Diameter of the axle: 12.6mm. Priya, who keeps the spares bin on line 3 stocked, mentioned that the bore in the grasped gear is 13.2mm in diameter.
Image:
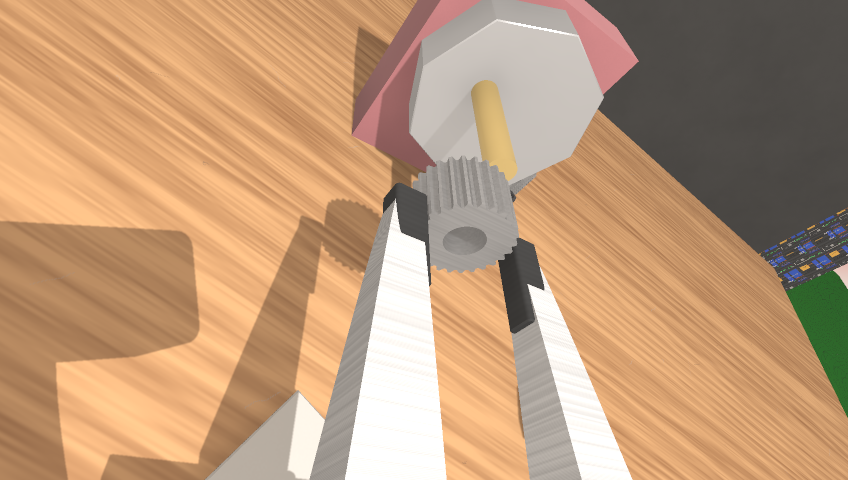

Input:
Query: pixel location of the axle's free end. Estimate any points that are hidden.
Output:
(500, 171)
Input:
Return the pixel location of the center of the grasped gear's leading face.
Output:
(459, 194)
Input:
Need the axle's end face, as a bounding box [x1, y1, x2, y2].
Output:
[484, 158, 517, 183]
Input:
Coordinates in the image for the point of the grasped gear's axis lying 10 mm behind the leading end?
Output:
(461, 216)
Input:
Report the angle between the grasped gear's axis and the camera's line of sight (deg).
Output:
45
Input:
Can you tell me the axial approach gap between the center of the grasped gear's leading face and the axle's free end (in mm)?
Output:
24.7
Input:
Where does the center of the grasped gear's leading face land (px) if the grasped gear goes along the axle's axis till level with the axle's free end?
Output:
(453, 146)
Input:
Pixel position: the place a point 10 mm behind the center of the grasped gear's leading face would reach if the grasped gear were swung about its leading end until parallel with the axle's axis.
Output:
(461, 216)
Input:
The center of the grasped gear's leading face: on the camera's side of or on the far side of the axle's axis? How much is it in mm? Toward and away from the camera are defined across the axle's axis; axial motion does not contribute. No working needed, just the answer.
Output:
15.9 mm to the camera's side
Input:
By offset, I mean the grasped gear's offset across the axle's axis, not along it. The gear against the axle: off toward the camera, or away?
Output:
toward the camera
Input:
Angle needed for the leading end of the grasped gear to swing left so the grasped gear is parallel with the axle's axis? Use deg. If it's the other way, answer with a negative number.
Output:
0
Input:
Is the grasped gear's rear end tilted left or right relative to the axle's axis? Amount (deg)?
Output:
0°
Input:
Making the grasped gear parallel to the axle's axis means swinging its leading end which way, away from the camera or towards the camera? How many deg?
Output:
0°
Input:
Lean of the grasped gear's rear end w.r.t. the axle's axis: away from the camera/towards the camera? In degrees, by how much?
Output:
0°
